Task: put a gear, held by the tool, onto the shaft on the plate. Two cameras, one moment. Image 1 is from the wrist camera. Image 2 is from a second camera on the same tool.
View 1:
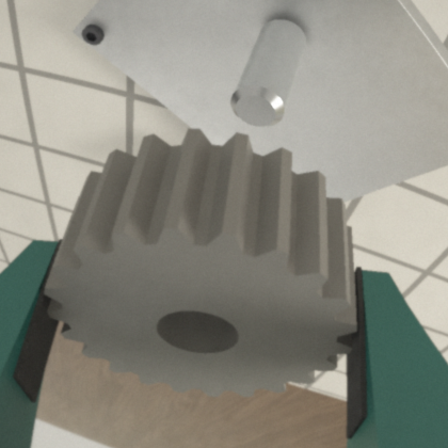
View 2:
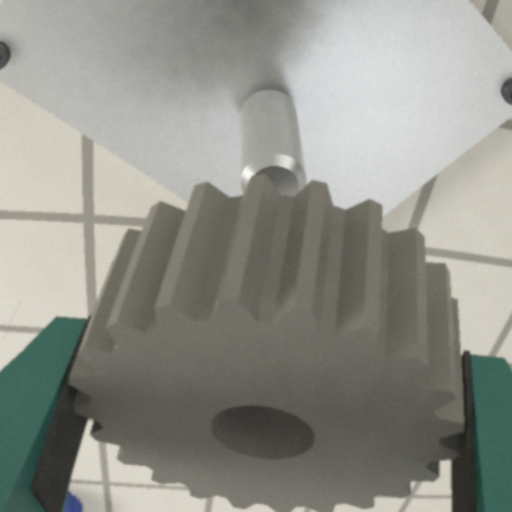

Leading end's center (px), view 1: (211, 239)
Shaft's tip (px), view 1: (255, 111)
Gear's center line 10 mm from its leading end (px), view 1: (204, 283)
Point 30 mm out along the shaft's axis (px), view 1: (217, 214)
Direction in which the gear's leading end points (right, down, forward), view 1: [0.10, -0.82, 0.56]
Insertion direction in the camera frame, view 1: [0.27, -0.85, 0.45]
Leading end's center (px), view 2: (281, 314)
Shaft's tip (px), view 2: (274, 186)
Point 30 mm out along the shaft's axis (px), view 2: (282, 293)
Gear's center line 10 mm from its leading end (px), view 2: (272, 371)
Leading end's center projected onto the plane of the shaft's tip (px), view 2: (271, 184)
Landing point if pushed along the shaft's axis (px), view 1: (257, 113)
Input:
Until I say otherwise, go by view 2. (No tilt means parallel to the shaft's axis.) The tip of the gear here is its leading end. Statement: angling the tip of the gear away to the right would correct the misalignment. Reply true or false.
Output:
false
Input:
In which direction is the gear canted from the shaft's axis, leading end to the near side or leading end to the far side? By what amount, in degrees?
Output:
Near side, 6 deg
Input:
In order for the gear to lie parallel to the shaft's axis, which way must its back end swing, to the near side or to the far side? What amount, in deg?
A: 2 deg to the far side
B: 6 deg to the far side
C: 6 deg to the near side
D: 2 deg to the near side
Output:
C
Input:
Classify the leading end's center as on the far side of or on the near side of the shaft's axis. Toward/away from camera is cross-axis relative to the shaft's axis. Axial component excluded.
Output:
Near side
